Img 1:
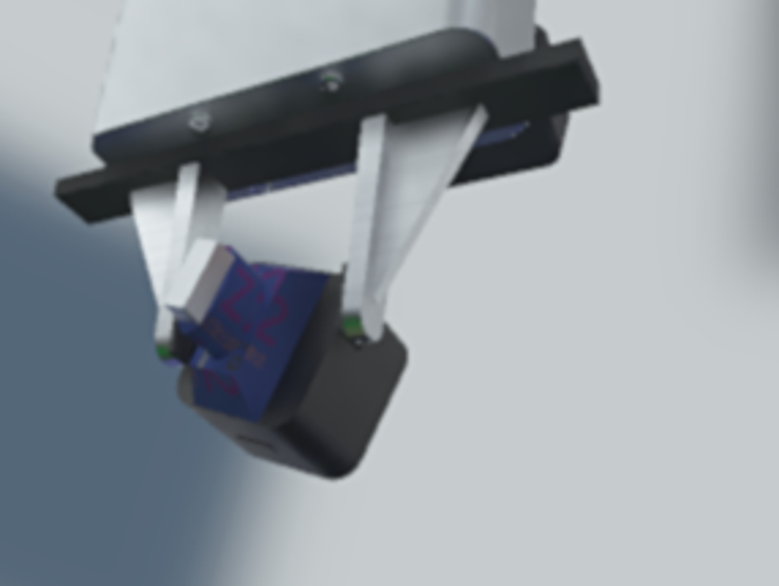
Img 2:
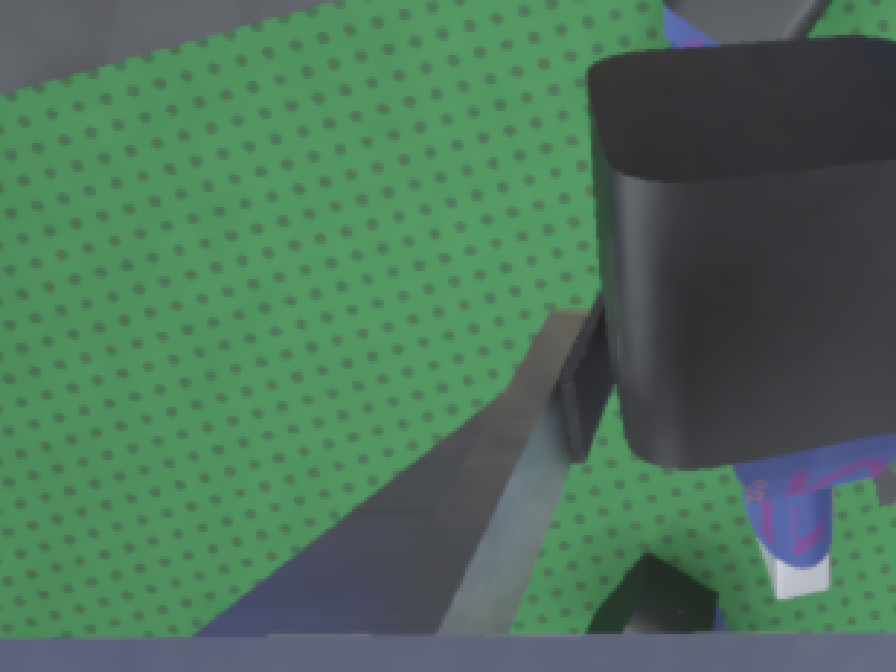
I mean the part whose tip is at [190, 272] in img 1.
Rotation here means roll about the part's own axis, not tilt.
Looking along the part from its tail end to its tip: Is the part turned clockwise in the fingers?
No

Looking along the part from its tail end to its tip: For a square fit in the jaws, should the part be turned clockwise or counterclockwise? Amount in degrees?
Clockwise, 19°

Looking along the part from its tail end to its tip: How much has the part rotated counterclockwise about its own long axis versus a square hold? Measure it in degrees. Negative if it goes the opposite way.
19
